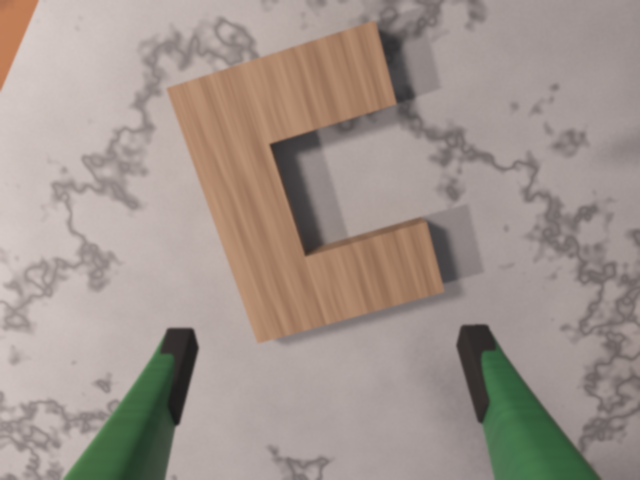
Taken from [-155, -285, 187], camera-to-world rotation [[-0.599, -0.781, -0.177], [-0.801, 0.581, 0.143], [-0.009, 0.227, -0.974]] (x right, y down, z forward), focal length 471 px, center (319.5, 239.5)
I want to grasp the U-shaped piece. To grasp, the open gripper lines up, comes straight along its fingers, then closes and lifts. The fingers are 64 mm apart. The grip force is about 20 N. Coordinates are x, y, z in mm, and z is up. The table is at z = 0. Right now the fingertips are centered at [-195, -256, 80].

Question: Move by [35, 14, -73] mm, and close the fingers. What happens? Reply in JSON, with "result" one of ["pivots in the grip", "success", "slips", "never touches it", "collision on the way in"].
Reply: {"result": "success"}

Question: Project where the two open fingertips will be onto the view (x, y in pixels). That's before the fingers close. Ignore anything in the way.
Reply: [160, 210] and [324, 207]

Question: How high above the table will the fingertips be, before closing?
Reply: 7 mm

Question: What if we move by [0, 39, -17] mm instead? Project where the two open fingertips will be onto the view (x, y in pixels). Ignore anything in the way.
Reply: [110, 387] and [329, 385]

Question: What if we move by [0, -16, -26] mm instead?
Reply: [260, 270] and [478, 268]

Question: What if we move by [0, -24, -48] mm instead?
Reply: [288, 237] and [478, 235]
